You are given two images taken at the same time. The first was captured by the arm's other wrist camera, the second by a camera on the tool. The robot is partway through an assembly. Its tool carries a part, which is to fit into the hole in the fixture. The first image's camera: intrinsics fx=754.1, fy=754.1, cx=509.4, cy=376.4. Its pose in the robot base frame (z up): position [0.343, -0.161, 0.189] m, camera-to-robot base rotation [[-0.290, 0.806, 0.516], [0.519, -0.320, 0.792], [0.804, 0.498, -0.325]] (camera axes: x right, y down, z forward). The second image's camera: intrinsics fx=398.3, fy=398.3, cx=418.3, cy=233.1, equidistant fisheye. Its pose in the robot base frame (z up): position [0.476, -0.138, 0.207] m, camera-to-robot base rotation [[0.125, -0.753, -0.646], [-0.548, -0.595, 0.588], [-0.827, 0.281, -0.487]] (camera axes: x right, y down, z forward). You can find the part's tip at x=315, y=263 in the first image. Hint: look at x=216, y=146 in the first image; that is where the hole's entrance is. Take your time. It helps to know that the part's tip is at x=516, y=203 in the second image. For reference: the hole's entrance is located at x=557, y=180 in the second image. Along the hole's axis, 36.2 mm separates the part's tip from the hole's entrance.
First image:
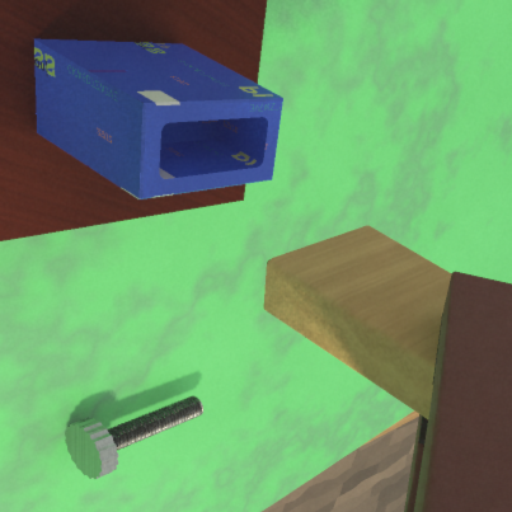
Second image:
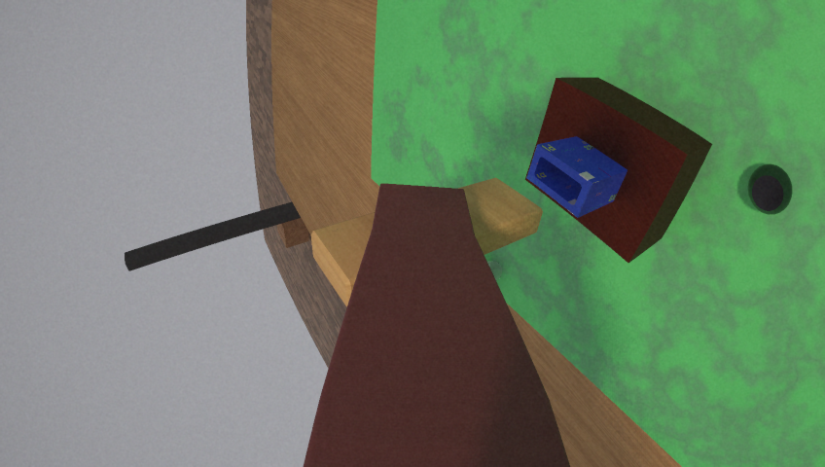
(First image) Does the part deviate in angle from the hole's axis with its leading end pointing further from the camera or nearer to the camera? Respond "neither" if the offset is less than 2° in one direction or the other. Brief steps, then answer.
Leading end at x=315, y=263
20 mm back along its center line: x=406, y=320
If it were straight, that would be at x=406, y=320
The difference has a component of 0.0 px nearer to the camera
At about 2.98 px/mm, that's 0.0 / 2.98 = 0.0 mm
Its rear end leans asin(0.0 / 20) = 0° that way
Answer: neither

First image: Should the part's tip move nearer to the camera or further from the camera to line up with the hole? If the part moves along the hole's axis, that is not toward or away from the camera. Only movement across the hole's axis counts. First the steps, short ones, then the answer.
The first image: leading end at x=315, y=263, hole at x=216, y=146
The second image: leading end at x=516, y=203, hole at x=557, y=180
Let g be the gap along the axis, d the offset away from the first image's camera, and s the offset downward in the first image
s ≈ 8.6 mm
In the first image it looks 21.5 mm out along the axis: 0.71 g + 0.71 d - 0.03 s = 21.5
In the second image it looks 3.4 mm across the axis (down is positive): -0.98 d - 0.21 s = 3.4
Solving: g = 36.0 mm, d = -5.3 mm
Answer: further

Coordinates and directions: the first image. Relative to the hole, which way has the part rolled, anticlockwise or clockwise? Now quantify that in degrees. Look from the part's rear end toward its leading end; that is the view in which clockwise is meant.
anticlockwise, 5°

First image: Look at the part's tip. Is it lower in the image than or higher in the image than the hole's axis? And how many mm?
lower, 8.6 mm
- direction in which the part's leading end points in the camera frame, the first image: [-0.80, -0.50, 0.33]
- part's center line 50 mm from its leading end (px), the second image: x=389, y=247
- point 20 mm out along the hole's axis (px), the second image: x=526, y=190
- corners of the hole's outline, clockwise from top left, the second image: x=540, y=155, x=582, y=185, x=573, y=206, x=533, y=175
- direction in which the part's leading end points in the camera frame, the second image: [0.83, -0.28, 0.49]
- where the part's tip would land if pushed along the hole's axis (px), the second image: x=576, y=182
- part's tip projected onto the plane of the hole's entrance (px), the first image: x=173, y=174

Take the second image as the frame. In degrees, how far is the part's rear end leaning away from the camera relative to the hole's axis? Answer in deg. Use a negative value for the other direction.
0

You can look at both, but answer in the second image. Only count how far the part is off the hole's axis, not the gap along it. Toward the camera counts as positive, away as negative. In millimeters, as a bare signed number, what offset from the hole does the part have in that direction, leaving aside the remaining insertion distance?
9.5

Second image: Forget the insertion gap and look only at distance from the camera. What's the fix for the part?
Move it away from the camera.
